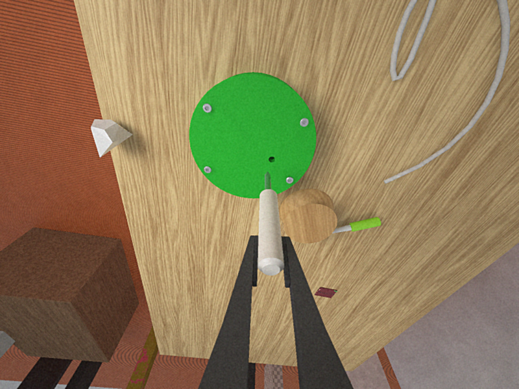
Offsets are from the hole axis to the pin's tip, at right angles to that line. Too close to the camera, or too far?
Too far.

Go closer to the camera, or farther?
Closer.

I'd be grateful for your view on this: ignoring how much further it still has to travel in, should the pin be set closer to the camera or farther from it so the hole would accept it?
closer

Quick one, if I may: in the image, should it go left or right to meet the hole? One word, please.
right
